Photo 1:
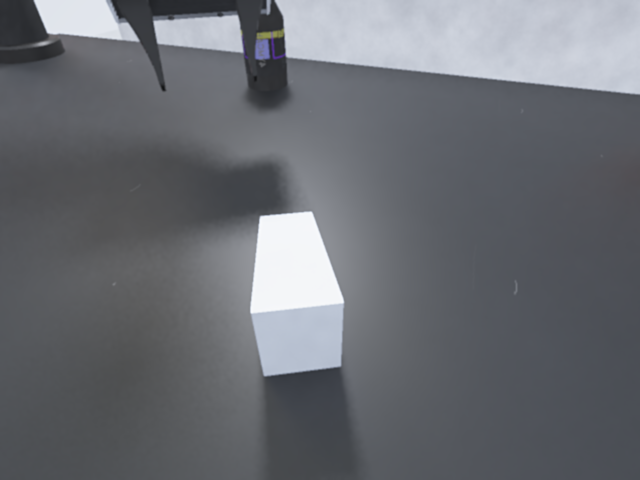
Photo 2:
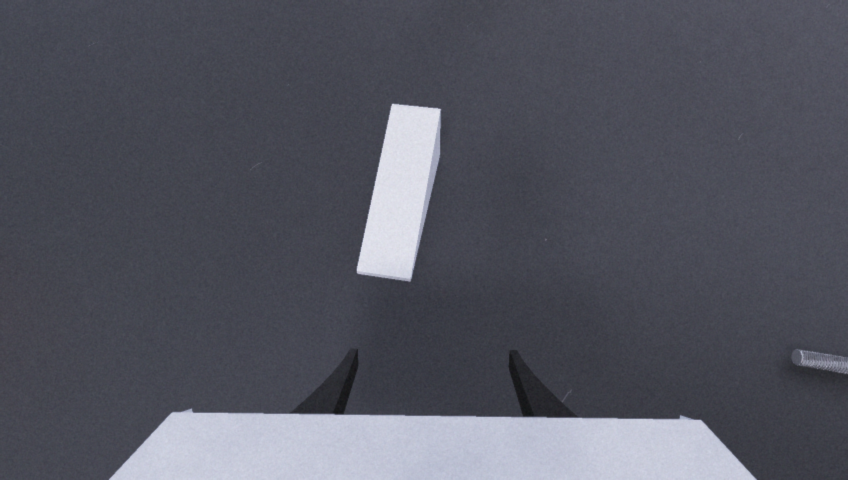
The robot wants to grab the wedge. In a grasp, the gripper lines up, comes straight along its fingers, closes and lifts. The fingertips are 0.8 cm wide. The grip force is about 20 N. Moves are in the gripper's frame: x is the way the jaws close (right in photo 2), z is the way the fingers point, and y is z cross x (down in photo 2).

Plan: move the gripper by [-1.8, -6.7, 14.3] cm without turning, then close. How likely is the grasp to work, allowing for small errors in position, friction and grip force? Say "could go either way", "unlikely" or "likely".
likely

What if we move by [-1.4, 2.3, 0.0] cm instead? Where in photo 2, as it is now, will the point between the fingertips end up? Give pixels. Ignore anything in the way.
[395, 413]

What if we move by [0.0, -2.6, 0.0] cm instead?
[433, 290]

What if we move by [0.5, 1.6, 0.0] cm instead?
[446, 396]

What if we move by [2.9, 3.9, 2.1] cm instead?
[501, 418]

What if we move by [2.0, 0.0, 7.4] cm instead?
[471, 288]
